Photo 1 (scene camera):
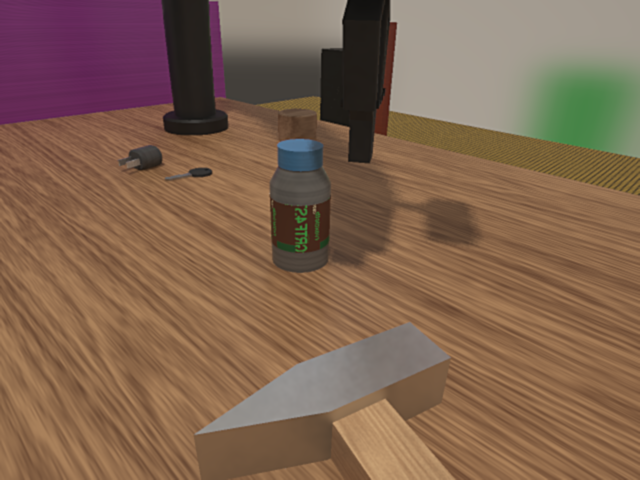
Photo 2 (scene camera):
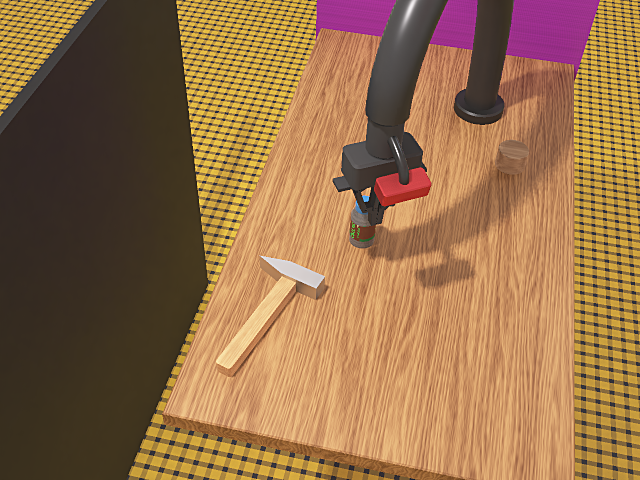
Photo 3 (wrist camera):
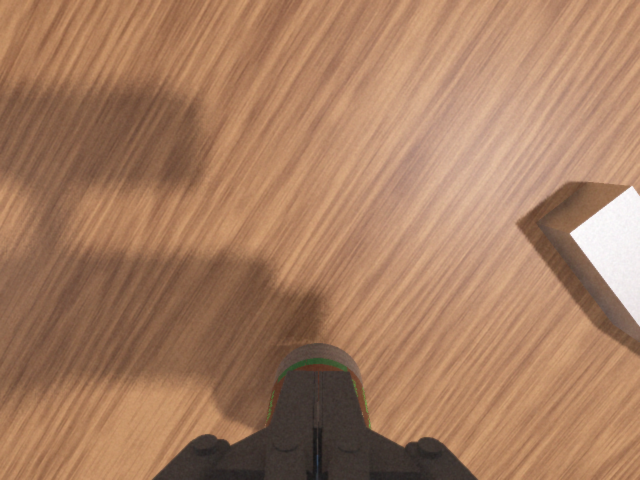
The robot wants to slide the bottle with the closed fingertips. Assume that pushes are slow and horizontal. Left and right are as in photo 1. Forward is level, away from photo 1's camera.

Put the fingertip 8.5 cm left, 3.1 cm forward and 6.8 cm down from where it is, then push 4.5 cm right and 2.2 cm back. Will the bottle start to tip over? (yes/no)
no
